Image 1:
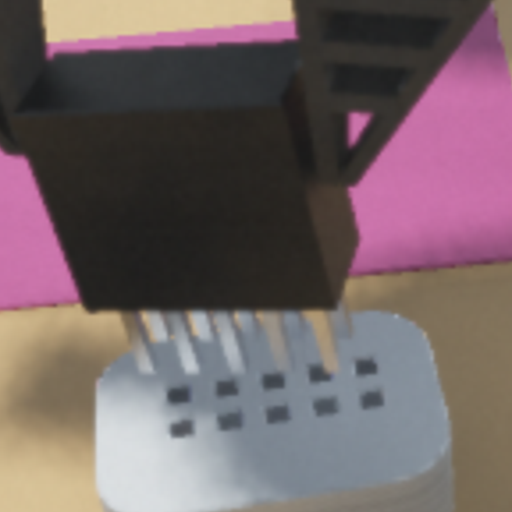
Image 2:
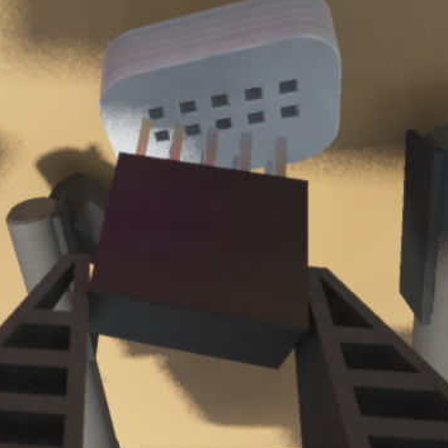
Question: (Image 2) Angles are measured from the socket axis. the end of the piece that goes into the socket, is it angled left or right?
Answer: right

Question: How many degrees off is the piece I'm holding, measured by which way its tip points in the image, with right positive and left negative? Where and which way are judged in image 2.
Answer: 7°

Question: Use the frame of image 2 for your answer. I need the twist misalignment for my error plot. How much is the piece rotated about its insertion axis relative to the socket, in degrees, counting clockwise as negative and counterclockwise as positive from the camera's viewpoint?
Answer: -20°

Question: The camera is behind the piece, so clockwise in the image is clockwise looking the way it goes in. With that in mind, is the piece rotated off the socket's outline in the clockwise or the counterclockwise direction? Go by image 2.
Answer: It's rotated off in the clockwise direction.

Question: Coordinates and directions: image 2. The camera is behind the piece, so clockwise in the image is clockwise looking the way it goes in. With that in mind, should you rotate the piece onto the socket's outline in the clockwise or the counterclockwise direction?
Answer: Rotate it in the counterclockwise direction.

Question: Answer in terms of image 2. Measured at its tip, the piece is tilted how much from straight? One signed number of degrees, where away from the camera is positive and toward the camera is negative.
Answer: +2°

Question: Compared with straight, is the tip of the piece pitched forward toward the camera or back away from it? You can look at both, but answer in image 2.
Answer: The tip is pitched back away from the camera.

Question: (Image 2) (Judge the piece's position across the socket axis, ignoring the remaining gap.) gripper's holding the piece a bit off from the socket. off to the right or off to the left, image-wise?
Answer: to the left

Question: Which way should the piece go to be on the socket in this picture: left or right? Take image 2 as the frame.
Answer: right

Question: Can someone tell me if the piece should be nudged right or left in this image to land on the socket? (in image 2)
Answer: It should be nudged right.
